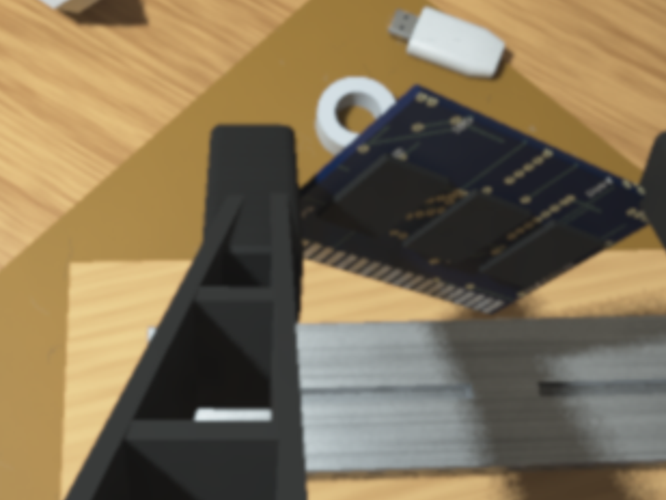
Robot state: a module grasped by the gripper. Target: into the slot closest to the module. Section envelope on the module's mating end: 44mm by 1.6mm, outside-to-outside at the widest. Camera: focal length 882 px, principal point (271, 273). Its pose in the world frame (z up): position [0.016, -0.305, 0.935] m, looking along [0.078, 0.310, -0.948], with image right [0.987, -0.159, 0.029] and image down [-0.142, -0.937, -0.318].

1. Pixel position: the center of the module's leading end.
(380, 278)
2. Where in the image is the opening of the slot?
(350, 394)
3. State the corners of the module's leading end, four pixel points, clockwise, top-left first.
(250, 234), (487, 306), (489, 315), (251, 244)
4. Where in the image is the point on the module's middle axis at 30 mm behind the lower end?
(544, 163)
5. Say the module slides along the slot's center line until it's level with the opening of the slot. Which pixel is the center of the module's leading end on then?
(347, 348)
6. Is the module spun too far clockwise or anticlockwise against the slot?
clockwise
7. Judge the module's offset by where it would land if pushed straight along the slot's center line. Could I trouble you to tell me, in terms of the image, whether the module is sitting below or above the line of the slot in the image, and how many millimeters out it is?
Above, 9 mm
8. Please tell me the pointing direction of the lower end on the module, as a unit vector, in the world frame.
[-0.56, -0.12, -0.82]
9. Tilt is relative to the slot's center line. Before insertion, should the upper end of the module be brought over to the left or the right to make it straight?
left
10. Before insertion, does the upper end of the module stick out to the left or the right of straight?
right
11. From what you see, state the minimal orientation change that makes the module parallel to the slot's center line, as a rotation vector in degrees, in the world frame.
[7, -34, 0]
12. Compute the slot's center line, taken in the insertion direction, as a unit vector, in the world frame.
[0.00, 0.00, -1.00]
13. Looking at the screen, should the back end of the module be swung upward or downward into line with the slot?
downward
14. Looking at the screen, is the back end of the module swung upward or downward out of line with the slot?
upward
